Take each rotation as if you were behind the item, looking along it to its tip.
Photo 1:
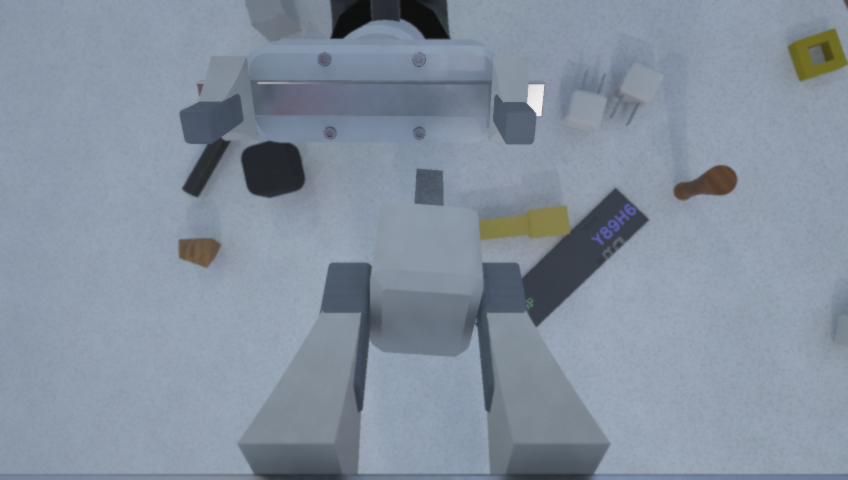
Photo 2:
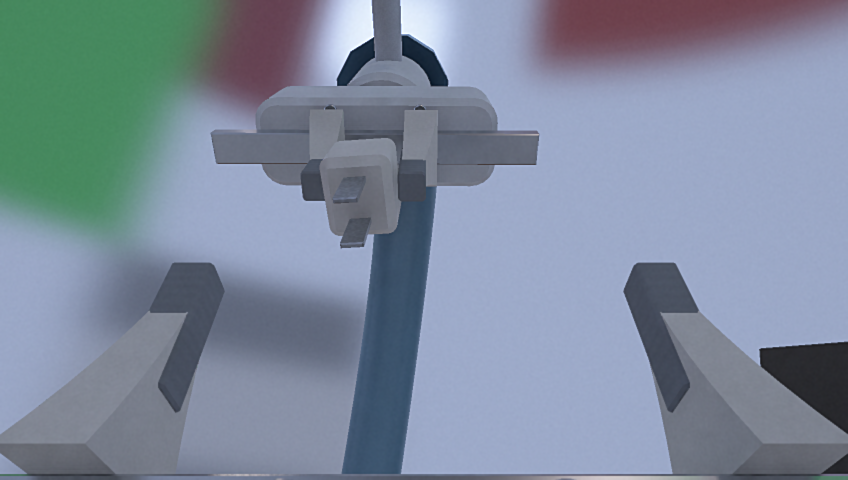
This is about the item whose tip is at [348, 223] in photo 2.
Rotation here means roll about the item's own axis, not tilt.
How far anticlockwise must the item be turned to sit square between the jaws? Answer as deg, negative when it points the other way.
+5

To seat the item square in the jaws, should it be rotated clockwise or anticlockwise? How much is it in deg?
anticlockwise, 5°
